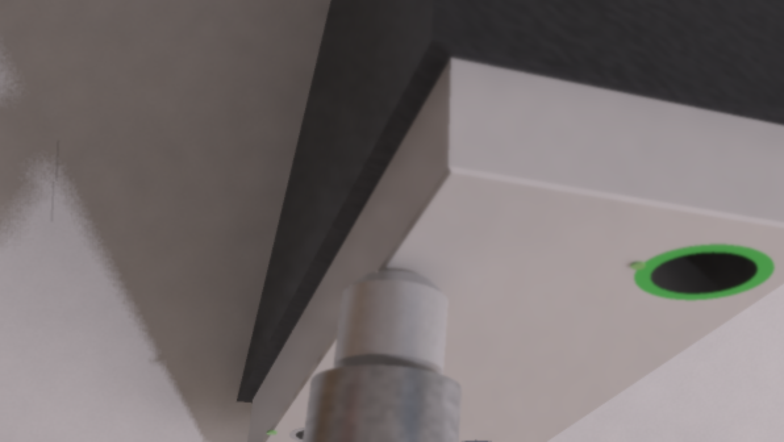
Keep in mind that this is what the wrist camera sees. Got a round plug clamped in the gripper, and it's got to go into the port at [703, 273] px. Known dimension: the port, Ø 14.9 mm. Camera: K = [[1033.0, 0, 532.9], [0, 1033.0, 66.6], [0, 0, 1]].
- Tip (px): [396, 283]
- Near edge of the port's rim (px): [709, 251]
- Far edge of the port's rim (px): [698, 294]
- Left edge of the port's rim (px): [650, 275]
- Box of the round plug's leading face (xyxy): [360, 270, 433, 296]
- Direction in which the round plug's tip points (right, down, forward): [0.02, -0.85, 0.53]
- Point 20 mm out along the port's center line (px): [722, 420]
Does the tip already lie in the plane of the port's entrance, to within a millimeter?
Yes
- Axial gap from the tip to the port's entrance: 0 mm
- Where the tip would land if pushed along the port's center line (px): [396, 280]
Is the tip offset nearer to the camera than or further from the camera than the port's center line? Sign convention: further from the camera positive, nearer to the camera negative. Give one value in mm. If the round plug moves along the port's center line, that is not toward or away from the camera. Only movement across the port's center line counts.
-1
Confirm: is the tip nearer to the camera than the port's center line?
Yes
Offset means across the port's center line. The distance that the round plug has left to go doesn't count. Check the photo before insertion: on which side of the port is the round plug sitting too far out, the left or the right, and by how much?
The left, 42 mm
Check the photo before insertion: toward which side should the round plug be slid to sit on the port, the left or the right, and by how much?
The right, 42 mm
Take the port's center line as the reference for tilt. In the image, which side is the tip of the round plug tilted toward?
Right
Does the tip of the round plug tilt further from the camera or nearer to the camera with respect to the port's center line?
Nearer
